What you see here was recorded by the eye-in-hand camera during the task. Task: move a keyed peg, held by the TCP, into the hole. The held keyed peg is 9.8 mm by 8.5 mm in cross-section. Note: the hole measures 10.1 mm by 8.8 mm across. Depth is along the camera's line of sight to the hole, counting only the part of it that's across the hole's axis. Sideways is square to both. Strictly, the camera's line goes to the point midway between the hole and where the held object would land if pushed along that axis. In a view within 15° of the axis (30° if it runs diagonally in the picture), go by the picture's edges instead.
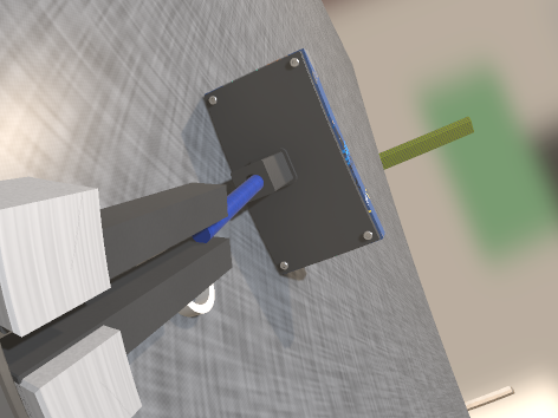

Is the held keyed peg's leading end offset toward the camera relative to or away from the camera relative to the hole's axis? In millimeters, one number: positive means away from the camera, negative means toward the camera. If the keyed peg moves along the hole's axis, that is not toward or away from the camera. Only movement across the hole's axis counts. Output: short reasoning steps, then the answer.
Tip at [256, 182], hole at [252, 182]
Gap along the axis ≈ 0.5 mm
Pushed straight in, it lands at [256, 182]
Its miss has a component of 3.9 px toward the camera
Scale that way ≈ 1.68 px/mm
Offset = 3.9 / 1.68 = 2.3 mm
=> -2.3
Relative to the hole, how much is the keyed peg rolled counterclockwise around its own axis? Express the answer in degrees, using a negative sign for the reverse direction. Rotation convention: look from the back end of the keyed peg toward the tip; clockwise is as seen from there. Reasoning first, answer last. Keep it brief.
Across its tip, its midline runs from [255, 174] to [256, 190]
Matched to the hole, that would run from [252, 175] to [259, 189]
So it's rolled about 23° clockwise
=> -23
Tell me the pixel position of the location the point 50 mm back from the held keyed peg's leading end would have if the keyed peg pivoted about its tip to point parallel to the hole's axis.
[215, 204]
